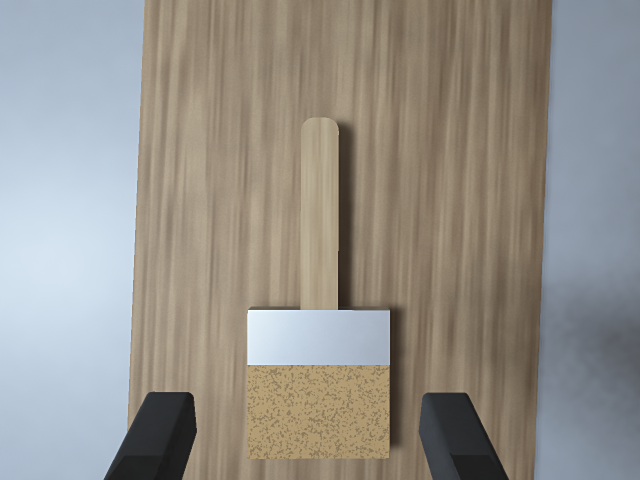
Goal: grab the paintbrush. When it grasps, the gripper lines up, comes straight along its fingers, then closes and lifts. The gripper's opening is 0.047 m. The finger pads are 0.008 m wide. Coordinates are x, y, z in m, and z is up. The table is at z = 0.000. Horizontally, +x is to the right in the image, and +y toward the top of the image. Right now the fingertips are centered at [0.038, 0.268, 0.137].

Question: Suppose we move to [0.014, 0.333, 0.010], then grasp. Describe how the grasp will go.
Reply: A finger hits the paintbrush on the way in.
